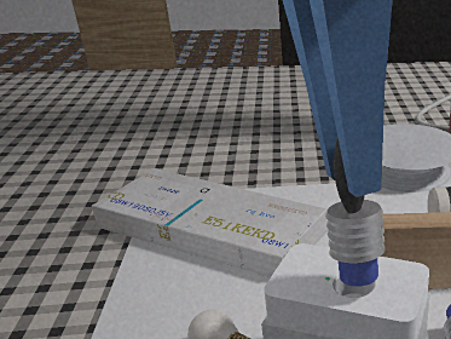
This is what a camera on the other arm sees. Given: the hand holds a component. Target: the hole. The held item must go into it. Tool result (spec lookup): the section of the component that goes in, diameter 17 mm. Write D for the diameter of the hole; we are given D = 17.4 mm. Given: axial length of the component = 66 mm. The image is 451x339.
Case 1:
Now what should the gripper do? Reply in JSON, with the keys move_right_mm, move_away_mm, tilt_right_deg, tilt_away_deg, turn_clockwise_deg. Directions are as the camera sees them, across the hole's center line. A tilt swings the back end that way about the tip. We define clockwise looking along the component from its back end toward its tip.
{"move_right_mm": -2.2, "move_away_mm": 4.0, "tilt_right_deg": 4, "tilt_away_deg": -10, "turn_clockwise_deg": 0}
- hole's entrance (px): x=354, y=283
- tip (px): x=359, y=277
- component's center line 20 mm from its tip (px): x=356, y=234
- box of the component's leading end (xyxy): [340, 268, 377, 286]
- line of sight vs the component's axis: 61°
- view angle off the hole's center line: 51°
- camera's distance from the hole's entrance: 24.3 cm
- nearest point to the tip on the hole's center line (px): x=354, y=271
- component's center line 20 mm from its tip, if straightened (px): x=359, y=238
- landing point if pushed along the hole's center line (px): x=359, y=289
